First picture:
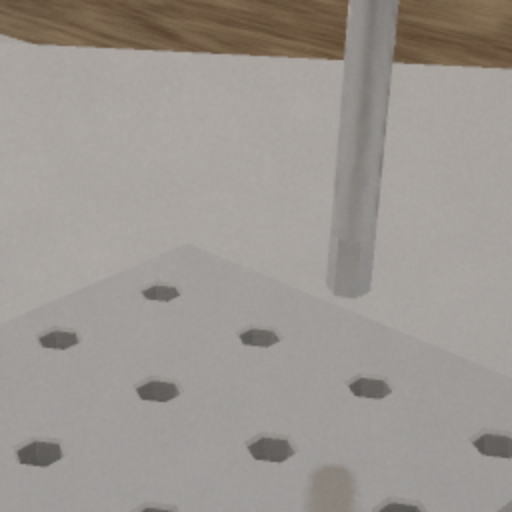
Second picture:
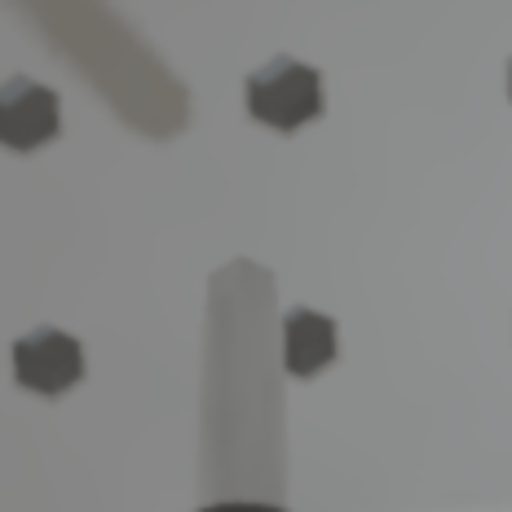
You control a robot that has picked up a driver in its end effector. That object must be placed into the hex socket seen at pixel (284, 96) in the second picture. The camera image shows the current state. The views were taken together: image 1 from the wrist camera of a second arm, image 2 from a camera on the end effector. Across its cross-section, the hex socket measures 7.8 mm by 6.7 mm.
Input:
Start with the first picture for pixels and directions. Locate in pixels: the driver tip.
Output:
[347, 290]

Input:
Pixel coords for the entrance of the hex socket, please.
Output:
[271, 447]

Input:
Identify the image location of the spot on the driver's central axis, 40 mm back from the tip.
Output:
[370, 41]

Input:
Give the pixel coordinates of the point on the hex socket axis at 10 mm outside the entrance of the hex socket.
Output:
[273, 392]

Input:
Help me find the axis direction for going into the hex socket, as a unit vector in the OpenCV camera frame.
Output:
[-0.03, 0.92, 0.40]

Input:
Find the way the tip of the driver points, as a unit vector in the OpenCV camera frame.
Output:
[-0.05, 0.91, 0.42]

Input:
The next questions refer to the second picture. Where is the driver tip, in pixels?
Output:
[242, 290]

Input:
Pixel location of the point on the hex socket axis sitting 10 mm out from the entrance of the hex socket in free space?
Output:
[289, 124]

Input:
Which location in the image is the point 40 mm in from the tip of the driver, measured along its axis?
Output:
[242, 474]

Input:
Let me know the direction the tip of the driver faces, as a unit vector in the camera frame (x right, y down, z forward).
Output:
[0.02, -0.44, 0.90]

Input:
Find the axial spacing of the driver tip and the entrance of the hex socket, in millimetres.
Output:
26.1 mm

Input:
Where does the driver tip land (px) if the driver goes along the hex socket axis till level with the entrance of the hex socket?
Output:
[234, 200]

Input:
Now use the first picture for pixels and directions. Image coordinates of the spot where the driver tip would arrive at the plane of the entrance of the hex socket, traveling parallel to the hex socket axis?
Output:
[339, 434]

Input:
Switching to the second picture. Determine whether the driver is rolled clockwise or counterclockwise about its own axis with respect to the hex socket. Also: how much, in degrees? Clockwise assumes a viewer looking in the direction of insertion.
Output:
clockwise, 1°

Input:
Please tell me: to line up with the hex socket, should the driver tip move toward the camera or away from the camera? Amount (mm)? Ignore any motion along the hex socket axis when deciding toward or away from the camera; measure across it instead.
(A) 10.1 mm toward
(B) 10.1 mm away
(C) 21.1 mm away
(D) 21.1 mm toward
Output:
A

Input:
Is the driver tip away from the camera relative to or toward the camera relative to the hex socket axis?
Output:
away

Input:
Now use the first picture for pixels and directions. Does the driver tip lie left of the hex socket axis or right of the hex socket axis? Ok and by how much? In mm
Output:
right, 10.8 mm
